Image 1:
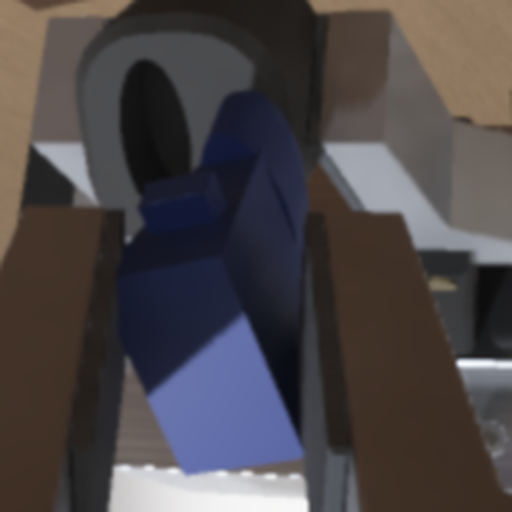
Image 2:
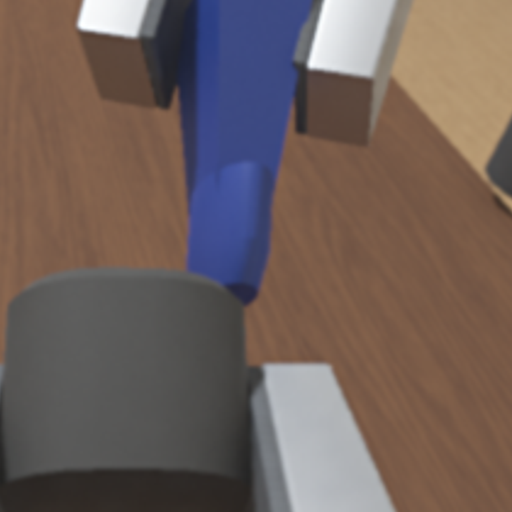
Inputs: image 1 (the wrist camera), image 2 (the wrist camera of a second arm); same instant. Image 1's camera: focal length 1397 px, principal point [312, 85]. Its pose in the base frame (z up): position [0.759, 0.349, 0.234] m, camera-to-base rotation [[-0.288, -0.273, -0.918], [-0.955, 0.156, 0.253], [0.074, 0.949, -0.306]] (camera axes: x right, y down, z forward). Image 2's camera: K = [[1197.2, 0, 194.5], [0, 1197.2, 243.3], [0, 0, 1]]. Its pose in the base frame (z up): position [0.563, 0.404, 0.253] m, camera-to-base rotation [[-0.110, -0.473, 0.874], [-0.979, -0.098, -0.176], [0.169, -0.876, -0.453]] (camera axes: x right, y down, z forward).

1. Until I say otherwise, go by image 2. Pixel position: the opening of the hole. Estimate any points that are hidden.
[99, 316]

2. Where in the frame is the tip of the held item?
[224, 300]

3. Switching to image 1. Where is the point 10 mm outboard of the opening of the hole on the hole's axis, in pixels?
[116, 190]

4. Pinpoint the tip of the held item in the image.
[270, 148]

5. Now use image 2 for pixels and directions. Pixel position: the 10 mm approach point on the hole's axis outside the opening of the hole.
[101, 210]

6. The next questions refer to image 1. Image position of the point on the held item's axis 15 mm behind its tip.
[238, 252]

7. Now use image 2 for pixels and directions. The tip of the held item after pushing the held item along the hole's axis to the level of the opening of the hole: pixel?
[225, 316]

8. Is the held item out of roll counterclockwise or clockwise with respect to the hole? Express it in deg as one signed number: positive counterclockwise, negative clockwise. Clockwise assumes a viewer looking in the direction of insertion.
+12

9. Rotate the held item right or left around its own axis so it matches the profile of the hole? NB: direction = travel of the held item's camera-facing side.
left

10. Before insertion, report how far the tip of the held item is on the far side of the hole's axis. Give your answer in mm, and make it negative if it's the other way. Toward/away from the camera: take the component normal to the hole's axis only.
+0.3

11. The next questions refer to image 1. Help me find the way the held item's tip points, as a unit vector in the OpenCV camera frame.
[0.13, -0.48, 0.87]

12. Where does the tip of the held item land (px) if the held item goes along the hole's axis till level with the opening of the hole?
[274, 141]

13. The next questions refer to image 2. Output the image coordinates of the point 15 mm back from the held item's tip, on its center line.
[233, 138]

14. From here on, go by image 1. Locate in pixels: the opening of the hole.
[155, 141]

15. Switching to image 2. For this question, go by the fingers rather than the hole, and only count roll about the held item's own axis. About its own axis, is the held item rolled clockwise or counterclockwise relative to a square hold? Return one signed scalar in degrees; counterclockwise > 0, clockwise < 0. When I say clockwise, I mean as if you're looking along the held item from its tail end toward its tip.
+21

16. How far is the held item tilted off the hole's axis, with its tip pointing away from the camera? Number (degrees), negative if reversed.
+7

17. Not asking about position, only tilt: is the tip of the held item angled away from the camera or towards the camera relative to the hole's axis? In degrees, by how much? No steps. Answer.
7 degrees away

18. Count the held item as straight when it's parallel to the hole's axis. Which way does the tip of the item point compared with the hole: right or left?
Left

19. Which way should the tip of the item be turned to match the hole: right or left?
Right
